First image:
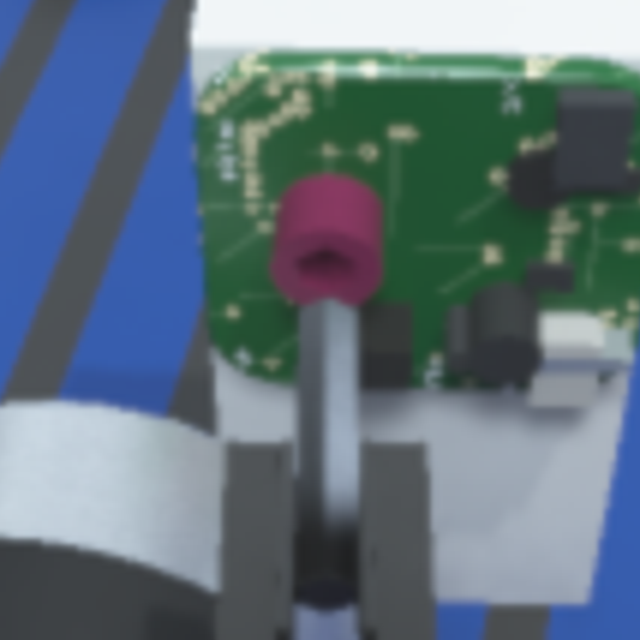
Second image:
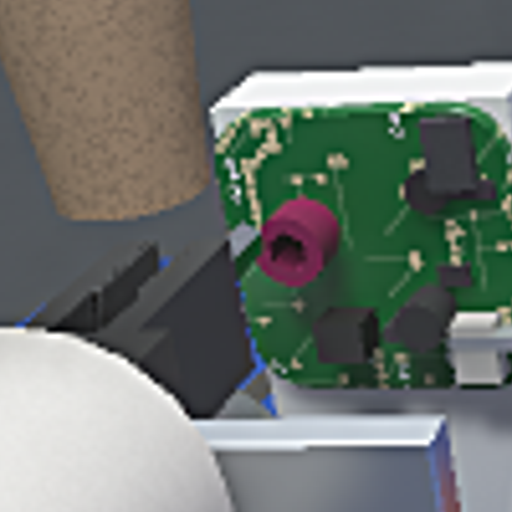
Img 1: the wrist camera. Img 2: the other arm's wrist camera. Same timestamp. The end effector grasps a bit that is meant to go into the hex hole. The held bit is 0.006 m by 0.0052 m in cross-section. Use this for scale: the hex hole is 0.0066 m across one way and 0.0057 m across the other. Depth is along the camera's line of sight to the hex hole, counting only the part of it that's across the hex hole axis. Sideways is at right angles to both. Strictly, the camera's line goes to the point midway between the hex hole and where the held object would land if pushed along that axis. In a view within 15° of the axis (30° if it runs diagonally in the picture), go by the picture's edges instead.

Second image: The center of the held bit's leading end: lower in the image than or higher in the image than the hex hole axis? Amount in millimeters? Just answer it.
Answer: 5.2 mm higher
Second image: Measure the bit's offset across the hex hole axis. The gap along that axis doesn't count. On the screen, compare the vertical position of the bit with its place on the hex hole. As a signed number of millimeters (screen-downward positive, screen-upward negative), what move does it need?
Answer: +5.2 mm
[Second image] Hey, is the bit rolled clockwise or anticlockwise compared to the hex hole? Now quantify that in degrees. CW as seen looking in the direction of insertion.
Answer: Can't tell exactly from this view: probably between 21 deg clockwise and 7 deg anticlockwise. A closer look or another angle would help.
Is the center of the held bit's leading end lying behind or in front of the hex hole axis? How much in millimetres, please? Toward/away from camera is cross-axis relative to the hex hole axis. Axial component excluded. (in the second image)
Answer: 5.1 mm in front
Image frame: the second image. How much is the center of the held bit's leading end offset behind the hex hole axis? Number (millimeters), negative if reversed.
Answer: -5.1
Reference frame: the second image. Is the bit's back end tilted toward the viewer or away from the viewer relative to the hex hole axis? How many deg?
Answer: Hard to tell from this view: somewhere between 25 deg toward and 5 deg away. I'd look again from closer, or from another side.
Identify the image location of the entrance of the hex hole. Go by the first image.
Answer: x=326, y=271
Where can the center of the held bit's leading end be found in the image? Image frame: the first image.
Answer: x=327, y=318
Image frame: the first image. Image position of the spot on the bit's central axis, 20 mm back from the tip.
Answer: x=326, y=488
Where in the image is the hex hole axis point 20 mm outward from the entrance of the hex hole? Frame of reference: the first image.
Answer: x=316, y=425
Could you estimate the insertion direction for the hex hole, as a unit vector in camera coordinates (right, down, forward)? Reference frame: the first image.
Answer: [0.04, -0.69, 0.72]
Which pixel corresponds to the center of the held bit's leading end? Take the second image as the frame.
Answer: x=247, y=241
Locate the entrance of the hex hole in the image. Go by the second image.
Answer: x=287, y=252
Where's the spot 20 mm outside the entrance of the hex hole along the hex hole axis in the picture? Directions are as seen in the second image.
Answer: x=234, y=306
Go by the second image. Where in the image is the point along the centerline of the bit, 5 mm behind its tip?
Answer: x=234, y=254
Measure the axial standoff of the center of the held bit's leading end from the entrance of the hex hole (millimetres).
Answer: 13.4
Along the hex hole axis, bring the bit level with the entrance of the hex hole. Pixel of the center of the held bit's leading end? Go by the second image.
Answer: x=282, y=207
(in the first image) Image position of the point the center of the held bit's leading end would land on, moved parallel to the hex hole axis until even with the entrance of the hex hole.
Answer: x=333, y=218
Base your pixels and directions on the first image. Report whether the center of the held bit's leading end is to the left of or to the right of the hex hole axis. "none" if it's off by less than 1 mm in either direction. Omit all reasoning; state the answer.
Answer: none
